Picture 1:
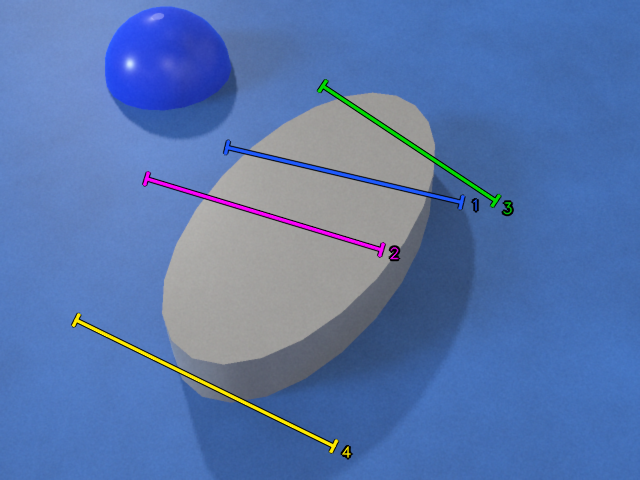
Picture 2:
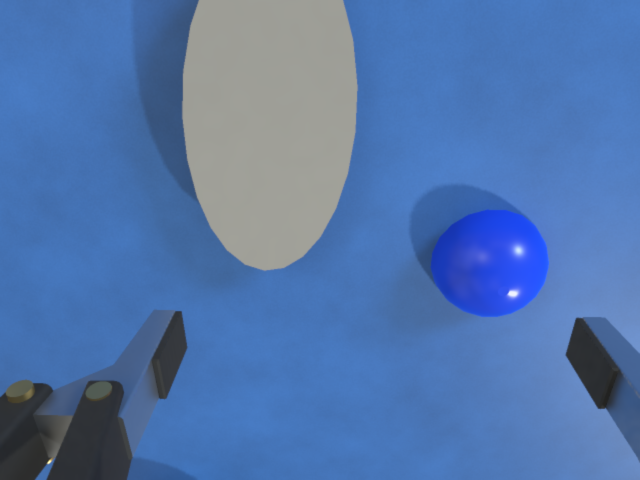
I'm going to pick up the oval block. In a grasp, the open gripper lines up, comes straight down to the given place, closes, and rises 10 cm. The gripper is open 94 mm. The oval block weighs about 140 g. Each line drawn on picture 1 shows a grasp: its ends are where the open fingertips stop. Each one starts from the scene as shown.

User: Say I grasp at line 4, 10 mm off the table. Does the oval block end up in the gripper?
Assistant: No.

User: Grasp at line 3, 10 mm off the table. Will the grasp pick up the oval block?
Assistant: No

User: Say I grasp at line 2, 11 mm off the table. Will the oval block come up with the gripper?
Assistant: No.
